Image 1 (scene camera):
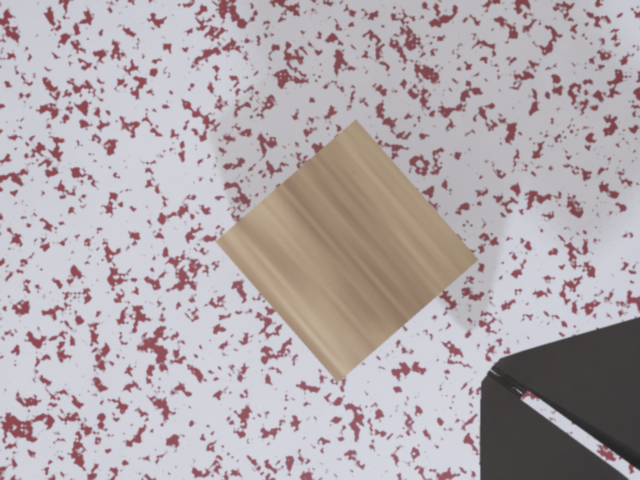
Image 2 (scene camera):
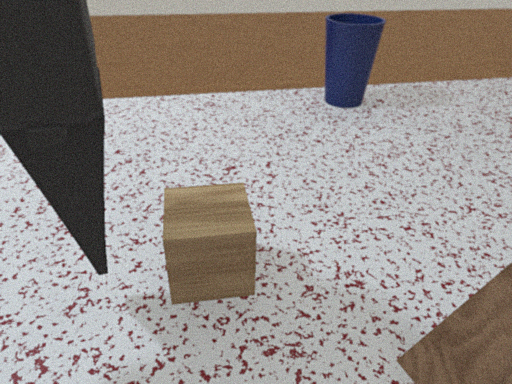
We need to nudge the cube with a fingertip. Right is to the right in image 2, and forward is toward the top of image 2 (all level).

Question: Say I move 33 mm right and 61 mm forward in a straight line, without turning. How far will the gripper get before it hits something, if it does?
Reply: About 46 mm
